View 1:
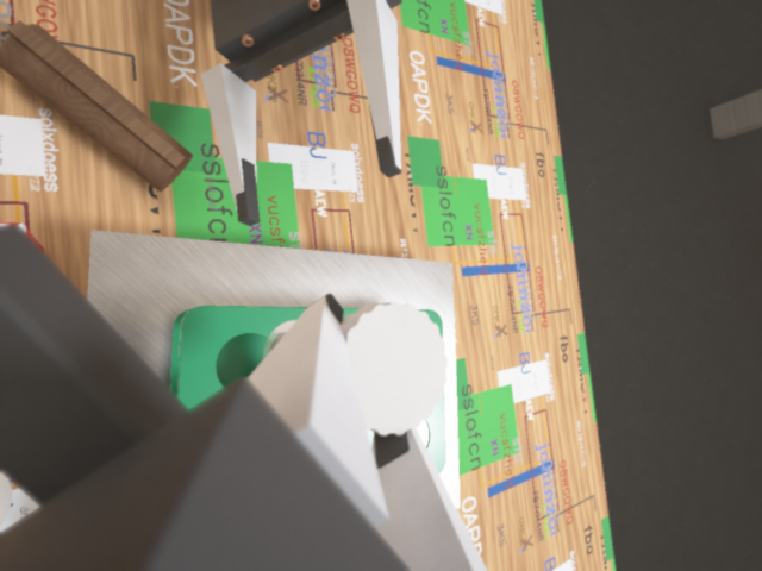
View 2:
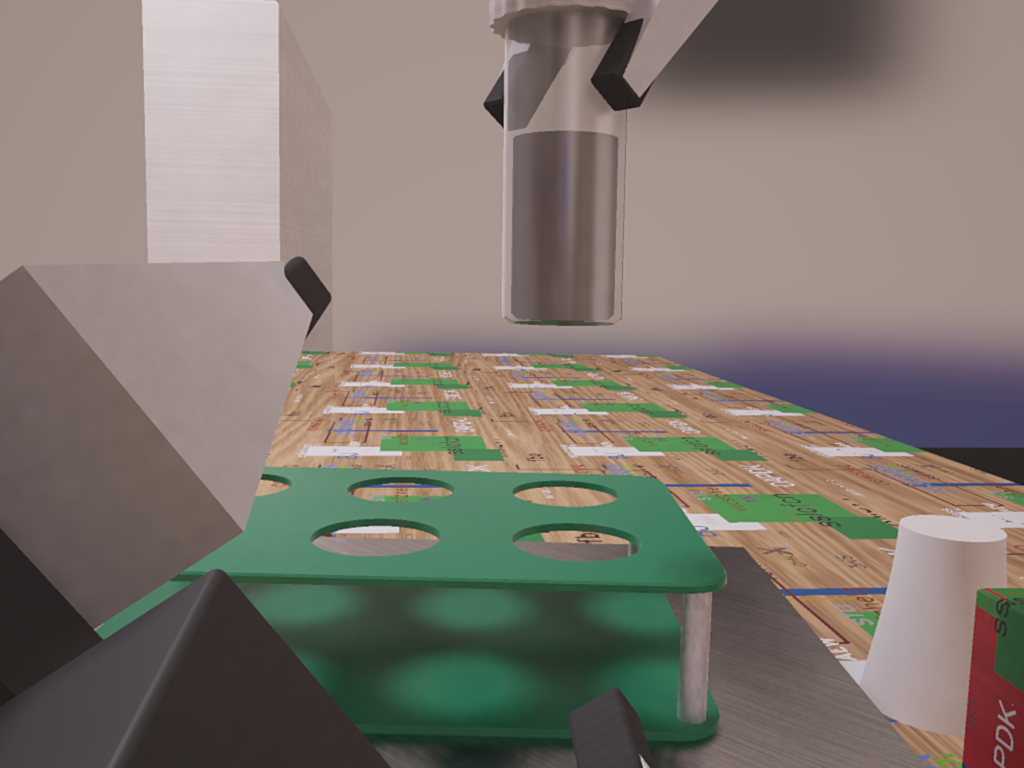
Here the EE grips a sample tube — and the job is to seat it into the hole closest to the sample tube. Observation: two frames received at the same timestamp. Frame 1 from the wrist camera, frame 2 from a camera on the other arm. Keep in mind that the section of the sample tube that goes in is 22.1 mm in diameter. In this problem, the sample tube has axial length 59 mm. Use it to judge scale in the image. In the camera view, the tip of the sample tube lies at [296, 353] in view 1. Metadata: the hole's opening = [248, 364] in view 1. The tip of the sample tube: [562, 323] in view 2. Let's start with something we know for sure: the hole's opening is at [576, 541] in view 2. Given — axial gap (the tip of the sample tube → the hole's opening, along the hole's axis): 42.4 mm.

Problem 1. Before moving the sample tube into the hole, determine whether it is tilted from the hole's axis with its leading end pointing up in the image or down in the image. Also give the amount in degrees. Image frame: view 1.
0 deg

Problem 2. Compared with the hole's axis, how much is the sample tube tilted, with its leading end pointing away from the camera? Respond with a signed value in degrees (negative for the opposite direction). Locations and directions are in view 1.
-1

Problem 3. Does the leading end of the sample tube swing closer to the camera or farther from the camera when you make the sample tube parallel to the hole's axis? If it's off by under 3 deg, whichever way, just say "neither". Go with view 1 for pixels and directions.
neither

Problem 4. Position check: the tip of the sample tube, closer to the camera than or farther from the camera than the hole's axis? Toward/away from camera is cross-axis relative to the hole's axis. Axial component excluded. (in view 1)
farther

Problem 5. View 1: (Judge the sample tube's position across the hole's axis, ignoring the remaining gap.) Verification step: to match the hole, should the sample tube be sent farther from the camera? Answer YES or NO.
NO

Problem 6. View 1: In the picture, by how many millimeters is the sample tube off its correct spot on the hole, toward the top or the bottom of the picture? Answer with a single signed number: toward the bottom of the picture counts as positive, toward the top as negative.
-6.4 mm

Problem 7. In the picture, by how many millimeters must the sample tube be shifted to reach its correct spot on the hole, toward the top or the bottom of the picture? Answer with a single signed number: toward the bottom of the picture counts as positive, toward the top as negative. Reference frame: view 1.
+6.4 mm
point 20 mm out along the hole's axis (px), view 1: [262, 367]
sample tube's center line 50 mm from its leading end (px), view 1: [375, 364]
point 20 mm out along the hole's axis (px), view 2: [579, 439]
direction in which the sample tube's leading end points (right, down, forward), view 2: [-0.01, 0.99, 0.11]
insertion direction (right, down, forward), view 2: [-0.02, 0.99, 0.12]
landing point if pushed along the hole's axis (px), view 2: [555, 549]
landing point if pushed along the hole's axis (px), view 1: [259, 349]

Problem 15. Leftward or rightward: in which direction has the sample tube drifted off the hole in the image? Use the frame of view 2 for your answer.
Leftward
